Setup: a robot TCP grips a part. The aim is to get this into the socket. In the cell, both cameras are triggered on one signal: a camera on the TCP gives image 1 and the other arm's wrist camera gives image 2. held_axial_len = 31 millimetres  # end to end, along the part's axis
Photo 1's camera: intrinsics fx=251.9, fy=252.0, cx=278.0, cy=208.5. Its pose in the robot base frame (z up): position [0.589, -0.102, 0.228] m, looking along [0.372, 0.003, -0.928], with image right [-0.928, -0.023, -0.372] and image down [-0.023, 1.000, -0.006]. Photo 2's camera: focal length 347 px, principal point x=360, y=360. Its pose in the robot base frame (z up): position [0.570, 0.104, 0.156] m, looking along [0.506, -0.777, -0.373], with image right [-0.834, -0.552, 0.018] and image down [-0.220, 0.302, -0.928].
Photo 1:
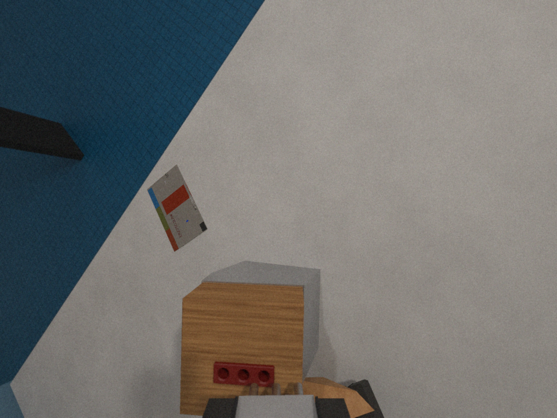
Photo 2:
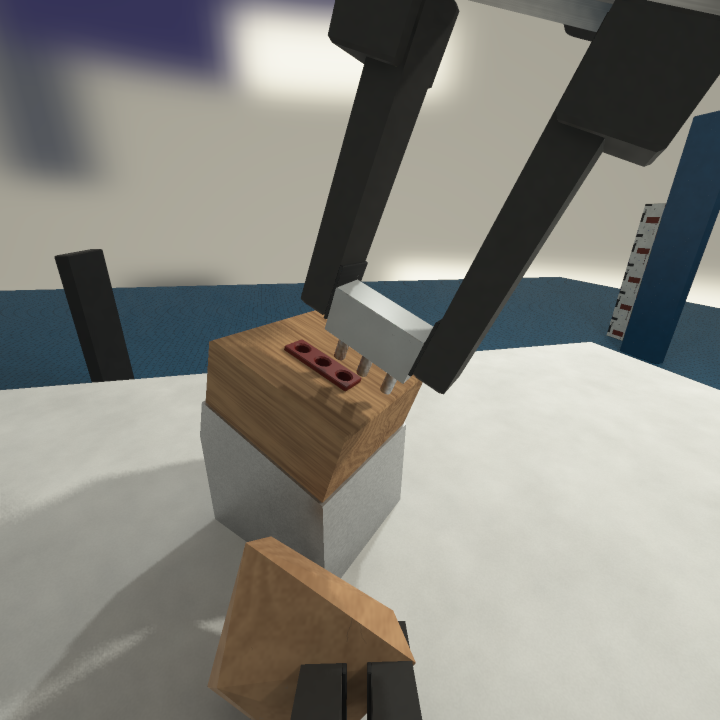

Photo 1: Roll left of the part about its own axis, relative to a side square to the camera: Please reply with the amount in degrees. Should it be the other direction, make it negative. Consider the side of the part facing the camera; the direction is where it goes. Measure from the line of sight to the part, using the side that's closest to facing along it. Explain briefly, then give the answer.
Across its leading end, its midline runs from x=250, y=387 to x=301, y=386
Square to the camera, that would run from x=250, y=387 to x=301, y=386
So it's rolled about 0°
So: 0

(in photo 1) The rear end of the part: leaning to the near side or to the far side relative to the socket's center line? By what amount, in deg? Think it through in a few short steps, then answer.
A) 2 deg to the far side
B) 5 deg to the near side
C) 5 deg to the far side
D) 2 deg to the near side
Leading end at x=276, y=386
10 mm back along its center line: x=276, y=402
If it were straight, that would be at x=274, y=400
The difference has a component of 1.6 px to the far side
At about 1.94 px/mm, that's 1.6 / 1.94 = 0.8 mm
Its rear end leans asin(0.8 / 10) = 5° that way, so its leading end points to the near side
So: C

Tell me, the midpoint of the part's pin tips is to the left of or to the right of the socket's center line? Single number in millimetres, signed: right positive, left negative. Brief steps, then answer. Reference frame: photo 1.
Leading end at x=276, y=386, socket at x=243, y=375
Gap along the axis ≈ 6.4 mm
Pushed straight in, it lands at x=277, y=378
Its miss has a component of 33.7 px right
Scale that way ≈ 1.74 px/mm
Offset = 33.7 / 1.74 = 19.4 mm
So: 19.4

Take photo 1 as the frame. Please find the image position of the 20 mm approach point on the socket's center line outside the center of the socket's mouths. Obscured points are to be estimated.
x=235, y=402

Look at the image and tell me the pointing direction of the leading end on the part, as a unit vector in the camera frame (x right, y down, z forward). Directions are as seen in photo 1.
[-0.01, -0.10, 0.99]

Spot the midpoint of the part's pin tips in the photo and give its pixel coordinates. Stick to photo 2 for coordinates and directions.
x=361, y=372

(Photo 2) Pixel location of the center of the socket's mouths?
x=322, y=361

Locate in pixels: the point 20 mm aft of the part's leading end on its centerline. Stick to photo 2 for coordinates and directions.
x=377, y=334

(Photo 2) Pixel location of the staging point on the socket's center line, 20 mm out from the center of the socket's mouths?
x=333, y=321

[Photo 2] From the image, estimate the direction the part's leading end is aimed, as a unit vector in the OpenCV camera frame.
[-0.28, 0.74, 0.62]

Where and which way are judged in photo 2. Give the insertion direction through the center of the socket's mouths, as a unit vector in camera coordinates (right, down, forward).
[-0.27, 0.82, 0.51]

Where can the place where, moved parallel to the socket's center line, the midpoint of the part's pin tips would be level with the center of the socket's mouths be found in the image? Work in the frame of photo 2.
x=357, y=385

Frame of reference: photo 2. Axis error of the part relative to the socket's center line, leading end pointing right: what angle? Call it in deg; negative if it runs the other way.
-2

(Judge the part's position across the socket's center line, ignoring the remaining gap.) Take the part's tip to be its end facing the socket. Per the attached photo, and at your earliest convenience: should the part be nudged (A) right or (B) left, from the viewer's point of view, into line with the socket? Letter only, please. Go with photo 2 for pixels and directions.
B

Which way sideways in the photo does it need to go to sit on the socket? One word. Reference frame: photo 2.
left

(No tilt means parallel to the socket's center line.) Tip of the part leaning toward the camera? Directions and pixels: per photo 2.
No

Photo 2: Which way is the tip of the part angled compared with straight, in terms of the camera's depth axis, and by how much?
Away from the camera, 7°
